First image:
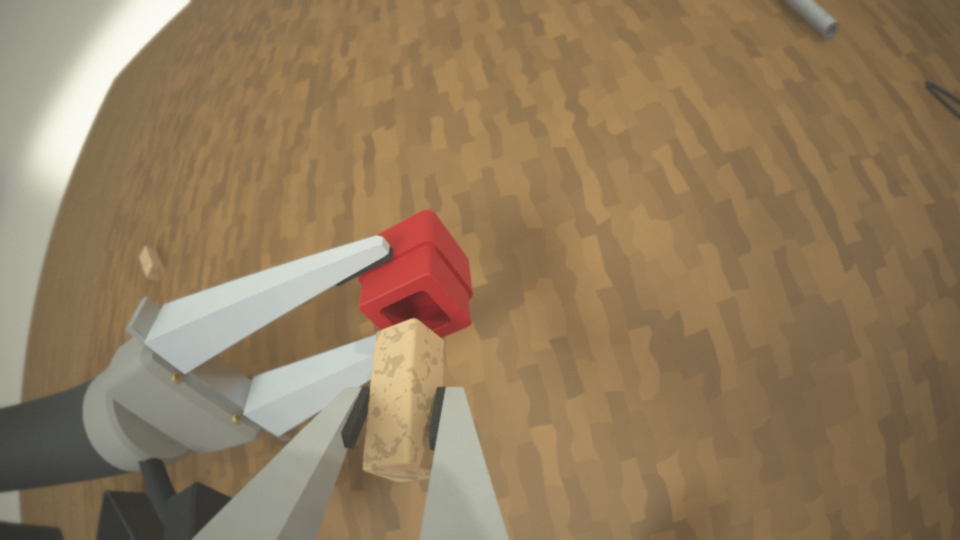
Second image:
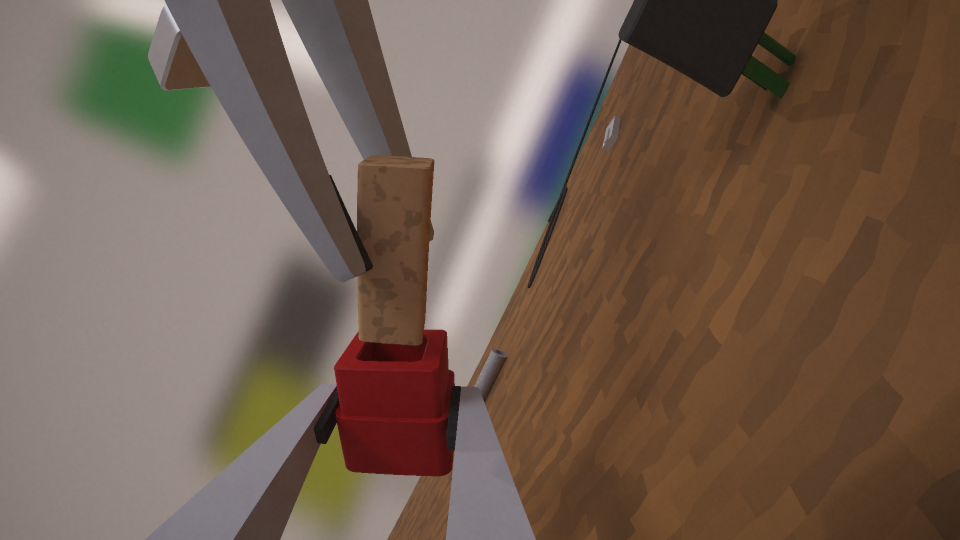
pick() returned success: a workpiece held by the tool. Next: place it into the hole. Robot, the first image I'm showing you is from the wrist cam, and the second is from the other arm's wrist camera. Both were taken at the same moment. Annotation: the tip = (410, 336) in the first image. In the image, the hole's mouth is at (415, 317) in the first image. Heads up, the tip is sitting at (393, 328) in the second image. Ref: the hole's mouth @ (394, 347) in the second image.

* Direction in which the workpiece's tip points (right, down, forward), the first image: [-0.03, -0.76, 0.65]
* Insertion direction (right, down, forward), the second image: [0.01, 0.97, 0.24]
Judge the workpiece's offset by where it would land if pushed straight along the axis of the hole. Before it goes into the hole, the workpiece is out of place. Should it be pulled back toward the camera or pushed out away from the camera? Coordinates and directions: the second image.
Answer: Pushed out
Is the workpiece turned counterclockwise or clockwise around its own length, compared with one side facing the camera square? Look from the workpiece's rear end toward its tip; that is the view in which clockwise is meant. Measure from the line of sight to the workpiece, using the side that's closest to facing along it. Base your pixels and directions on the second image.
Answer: Clockwise
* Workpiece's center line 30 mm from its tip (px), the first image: (404, 437)
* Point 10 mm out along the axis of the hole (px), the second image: (390, 309)
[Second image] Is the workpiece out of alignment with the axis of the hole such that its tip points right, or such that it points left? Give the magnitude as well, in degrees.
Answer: Left, 4 degrees
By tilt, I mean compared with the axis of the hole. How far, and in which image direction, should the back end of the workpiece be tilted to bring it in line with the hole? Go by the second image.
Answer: 4° to the left
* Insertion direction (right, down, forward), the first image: [-0.10, -0.65, 0.76]
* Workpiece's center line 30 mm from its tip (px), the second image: (396, 204)
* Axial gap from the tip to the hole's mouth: 5.8 mm
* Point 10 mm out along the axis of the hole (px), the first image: (415, 343)
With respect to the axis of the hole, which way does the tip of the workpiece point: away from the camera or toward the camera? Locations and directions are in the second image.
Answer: Away
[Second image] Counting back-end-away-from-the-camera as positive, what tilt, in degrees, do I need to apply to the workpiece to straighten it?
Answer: 9 degrees
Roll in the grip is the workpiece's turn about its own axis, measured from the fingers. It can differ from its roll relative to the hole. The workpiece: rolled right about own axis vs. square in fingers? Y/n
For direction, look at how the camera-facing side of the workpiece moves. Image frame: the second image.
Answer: Yes
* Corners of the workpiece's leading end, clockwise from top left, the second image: (368, 312), (425, 316), (421, 346), (357, 341)
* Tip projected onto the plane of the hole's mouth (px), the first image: (410, 321)
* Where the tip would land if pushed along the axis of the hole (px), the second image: (395, 351)
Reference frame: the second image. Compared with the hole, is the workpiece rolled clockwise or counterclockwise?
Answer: Counterclockwise
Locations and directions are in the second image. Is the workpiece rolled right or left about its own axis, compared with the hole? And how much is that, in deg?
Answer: Right, 3 degrees
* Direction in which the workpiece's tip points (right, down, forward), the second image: [-0.09, 0.93, 0.36]
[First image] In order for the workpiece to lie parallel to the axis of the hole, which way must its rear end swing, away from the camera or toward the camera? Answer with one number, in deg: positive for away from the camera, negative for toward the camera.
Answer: -9
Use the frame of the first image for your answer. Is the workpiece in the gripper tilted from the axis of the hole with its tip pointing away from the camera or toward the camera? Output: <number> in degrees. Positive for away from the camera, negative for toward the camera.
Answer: -9
